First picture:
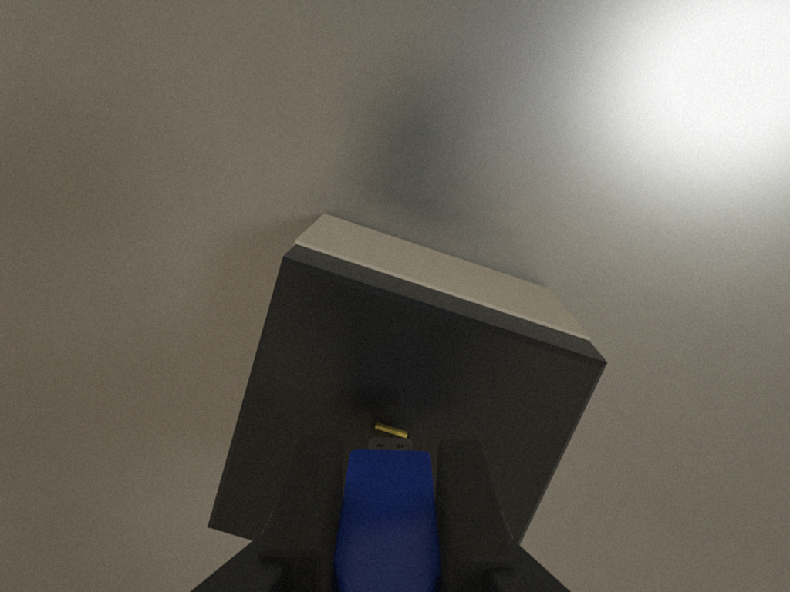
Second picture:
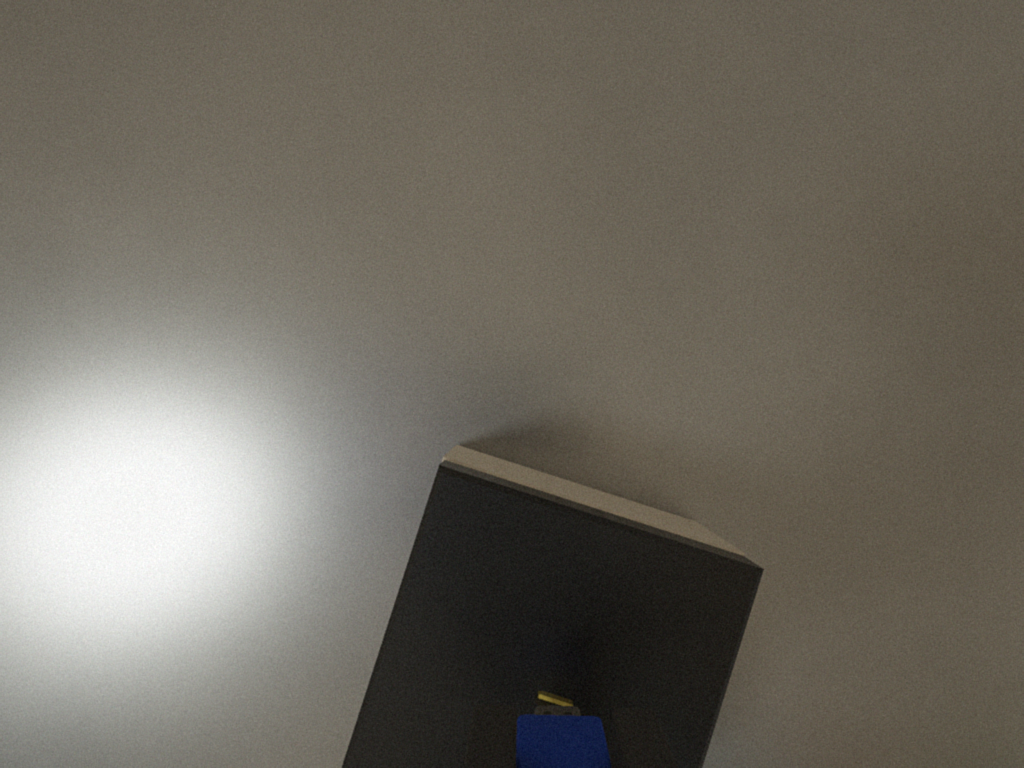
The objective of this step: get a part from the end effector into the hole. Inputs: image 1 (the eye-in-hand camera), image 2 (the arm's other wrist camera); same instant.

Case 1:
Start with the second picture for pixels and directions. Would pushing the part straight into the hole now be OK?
No. Twist the part 17° clockwise, as seen from its tail end. Then slide it straight in.
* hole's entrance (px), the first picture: x=390, y=433
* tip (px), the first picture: x=390, y=442
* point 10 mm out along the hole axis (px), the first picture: x=388, y=461
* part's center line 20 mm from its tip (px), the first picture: x=388, y=507
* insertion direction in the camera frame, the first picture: [0.03, -0.28, 0.96]
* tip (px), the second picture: x=557, y=711
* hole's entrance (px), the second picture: x=556, y=703
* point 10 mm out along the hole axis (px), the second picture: x=559, y=727
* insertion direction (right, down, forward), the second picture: [-0.01, 0.02, 1.00]
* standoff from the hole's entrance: 3.6 mm
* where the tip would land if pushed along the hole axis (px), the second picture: x=555, y=703
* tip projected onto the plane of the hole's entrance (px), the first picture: x=391, y=433
